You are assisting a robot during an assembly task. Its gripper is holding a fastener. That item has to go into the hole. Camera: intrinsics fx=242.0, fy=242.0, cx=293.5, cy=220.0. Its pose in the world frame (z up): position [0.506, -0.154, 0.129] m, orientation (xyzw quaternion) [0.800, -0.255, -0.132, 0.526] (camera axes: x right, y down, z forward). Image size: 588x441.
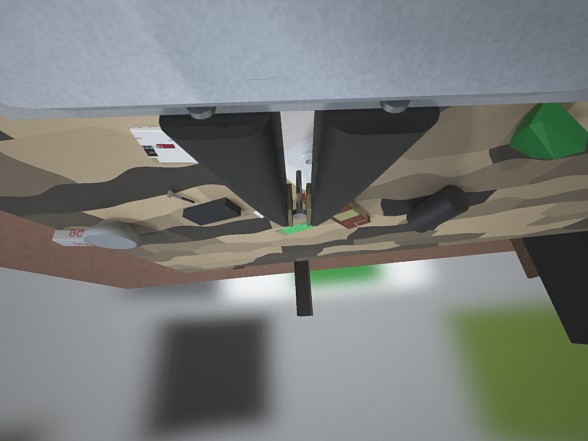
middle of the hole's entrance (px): [309, 161]
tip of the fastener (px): [298, 171]
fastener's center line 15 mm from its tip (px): [299, 196]
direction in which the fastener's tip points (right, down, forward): [-0.01, -0.92, 0.40]
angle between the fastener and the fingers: 90 degrees
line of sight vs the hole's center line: 52 degrees
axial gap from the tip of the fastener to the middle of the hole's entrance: 8.9 mm
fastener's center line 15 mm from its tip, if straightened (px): [300, 196]
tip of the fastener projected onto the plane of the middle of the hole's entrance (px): [297, 157]
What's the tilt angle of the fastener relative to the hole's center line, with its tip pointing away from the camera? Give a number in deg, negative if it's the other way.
-1
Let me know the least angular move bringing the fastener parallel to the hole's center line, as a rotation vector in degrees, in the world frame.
[1, 3, 0]
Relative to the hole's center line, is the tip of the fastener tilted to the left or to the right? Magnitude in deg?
3 degrees right
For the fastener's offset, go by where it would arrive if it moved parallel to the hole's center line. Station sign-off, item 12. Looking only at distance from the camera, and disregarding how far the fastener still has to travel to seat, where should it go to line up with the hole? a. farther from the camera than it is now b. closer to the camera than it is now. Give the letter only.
a
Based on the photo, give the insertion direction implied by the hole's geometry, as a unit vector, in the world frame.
[0.00, 0.00, -1.00]
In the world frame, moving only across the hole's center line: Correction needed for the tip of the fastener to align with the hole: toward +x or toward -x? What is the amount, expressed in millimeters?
3.4 mm +x
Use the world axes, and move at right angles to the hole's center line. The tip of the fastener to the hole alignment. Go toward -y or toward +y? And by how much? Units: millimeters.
6.8 mm -y
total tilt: 3 degrees
